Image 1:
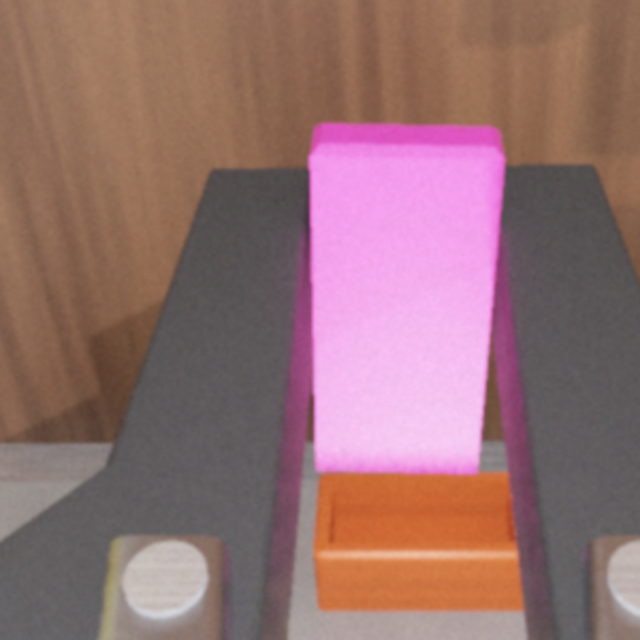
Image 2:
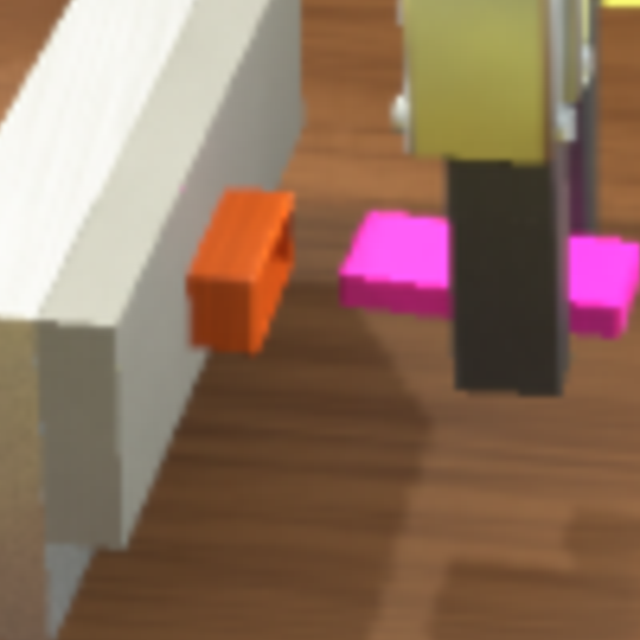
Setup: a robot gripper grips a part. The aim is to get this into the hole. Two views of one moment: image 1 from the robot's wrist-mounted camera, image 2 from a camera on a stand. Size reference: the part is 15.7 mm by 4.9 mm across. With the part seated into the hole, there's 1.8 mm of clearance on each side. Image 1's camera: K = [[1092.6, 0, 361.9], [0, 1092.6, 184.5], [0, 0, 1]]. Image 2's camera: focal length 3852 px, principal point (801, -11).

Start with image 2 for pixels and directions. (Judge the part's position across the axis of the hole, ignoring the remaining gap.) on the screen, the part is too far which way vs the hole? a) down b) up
b
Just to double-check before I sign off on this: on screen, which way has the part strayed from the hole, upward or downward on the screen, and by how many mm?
Upward, 3 mm
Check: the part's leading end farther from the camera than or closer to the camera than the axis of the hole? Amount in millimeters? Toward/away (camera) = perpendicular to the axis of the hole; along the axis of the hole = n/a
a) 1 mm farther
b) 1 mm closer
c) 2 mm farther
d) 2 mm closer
a
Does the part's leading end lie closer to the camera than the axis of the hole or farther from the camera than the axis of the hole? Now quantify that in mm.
1 mm farther
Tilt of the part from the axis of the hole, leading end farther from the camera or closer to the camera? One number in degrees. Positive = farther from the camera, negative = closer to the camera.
2
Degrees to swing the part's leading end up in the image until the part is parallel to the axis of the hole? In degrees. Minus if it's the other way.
-1
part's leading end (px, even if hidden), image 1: (396, 459)
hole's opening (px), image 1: (421, 510)
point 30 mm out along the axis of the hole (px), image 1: (420, 283)
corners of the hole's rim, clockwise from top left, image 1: (332, 481), (508, 480), (515, 542), (328, 542)
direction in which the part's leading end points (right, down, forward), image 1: [-0.01, 0.85, 0.52]
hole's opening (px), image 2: (275, 272)
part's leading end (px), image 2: (351, 257)
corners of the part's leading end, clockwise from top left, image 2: (363, 218), (363, 240), (338, 297), (338, 275)
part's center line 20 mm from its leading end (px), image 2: (502, 275)
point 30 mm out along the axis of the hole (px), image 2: (503, 295)
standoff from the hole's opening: 10 mm
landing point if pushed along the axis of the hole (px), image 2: (279, 250)
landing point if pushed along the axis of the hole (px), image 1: (397, 524)
